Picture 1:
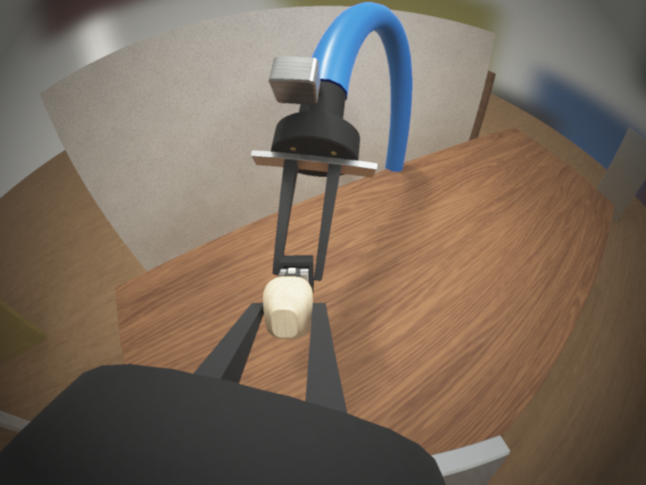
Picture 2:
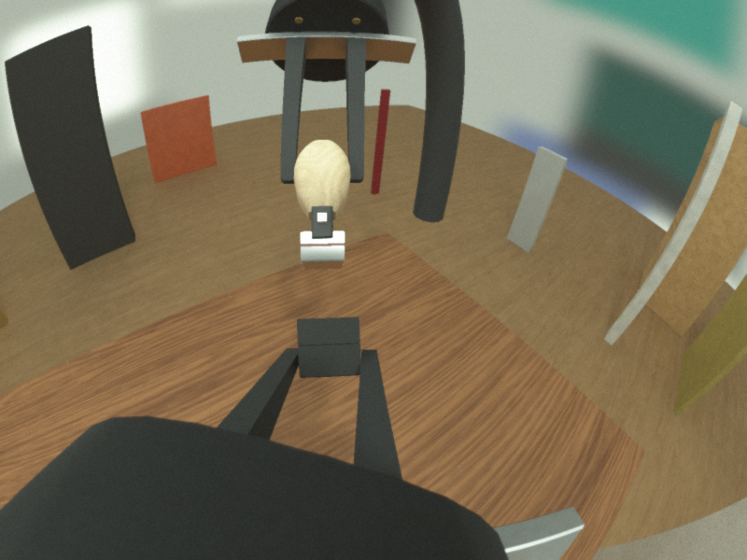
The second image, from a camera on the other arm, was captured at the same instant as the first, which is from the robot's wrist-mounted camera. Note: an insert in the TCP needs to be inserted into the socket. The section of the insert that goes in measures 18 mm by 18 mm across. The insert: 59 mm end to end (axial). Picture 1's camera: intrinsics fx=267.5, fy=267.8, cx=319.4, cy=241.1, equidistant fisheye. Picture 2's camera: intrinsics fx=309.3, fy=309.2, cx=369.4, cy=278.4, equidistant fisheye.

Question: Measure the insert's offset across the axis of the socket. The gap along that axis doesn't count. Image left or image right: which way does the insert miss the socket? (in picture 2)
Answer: Image left
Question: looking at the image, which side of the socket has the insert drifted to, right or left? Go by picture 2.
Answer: left
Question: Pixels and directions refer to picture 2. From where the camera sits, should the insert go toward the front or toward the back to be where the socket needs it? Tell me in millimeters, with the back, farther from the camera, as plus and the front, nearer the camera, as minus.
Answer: +5.4 mm
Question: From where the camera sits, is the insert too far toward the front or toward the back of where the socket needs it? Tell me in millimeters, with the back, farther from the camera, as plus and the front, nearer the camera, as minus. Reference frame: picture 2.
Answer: -5.4 mm
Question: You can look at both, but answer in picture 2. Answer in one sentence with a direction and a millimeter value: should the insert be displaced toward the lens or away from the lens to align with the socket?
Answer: It should be displaced 5.4 mm away from the lens.
